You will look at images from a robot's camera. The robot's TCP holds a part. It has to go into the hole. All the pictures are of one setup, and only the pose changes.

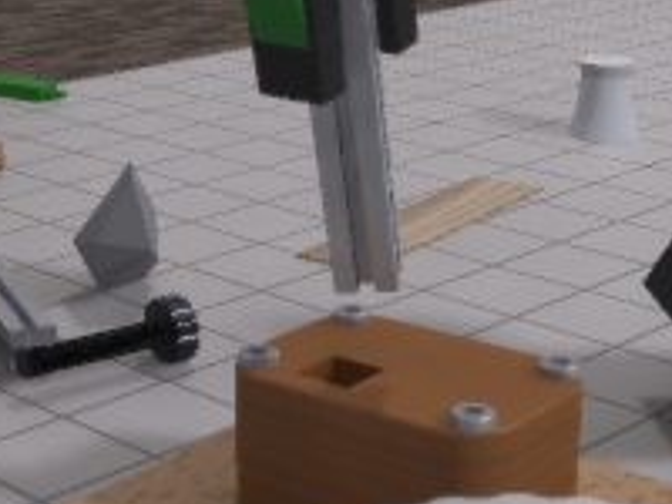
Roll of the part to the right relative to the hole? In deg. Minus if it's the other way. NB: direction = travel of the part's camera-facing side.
29

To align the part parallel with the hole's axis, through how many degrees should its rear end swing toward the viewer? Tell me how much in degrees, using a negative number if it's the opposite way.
-11

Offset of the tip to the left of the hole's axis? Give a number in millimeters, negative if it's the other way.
-4.4

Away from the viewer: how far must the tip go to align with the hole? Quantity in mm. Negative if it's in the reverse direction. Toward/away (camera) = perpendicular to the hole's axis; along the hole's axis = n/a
-0.5
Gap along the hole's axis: 16.0 mm

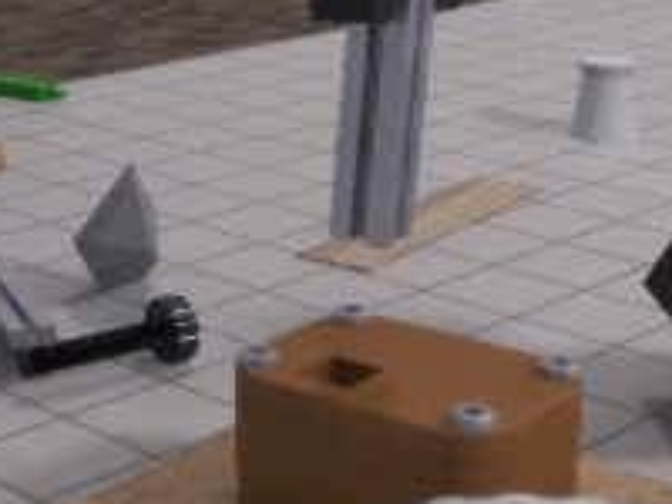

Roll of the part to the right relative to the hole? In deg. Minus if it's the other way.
9

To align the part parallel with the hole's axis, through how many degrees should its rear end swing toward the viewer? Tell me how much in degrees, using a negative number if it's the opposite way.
-3

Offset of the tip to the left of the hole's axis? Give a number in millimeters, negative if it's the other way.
-4.4

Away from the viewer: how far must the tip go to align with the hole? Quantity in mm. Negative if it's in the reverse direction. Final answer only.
-6.3
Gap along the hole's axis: 21.2 mm

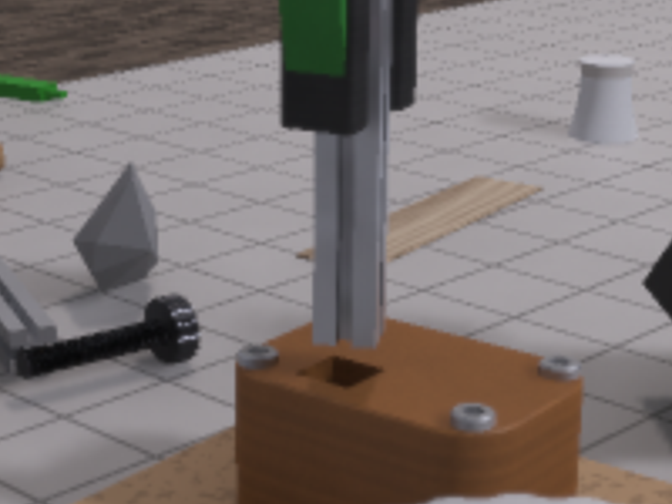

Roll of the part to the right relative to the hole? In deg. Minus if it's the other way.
26

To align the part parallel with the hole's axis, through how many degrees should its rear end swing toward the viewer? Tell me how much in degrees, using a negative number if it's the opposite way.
0

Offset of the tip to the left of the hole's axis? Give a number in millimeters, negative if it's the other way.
-1.4

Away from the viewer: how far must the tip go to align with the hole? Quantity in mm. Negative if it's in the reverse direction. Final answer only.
0.1
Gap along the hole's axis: 6.2 mm

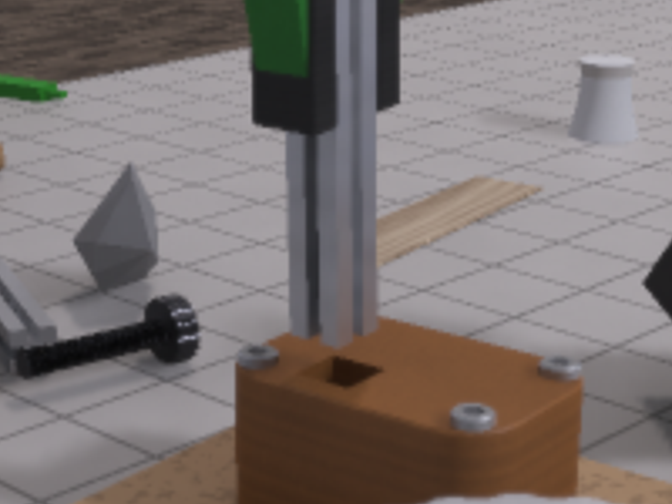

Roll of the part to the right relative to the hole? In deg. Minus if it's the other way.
-3

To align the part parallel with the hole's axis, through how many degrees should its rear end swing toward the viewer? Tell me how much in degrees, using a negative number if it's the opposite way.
-2

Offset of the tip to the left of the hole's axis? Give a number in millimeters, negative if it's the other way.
1.1

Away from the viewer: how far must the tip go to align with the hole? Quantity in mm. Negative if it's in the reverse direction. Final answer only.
-1.0
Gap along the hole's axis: 6.4 mm
